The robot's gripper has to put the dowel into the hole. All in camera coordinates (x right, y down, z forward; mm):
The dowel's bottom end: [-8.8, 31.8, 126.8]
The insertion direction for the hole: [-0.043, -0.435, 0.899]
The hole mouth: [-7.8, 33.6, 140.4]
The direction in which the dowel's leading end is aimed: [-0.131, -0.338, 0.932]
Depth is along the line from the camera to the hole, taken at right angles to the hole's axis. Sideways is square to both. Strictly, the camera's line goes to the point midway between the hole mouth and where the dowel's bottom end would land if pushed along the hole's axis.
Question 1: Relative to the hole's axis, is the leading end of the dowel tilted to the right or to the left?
left

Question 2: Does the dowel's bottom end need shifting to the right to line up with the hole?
yes

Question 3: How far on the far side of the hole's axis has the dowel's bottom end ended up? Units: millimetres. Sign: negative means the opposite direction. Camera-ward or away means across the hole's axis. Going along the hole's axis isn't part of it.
-7

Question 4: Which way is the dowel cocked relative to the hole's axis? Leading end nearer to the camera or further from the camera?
further
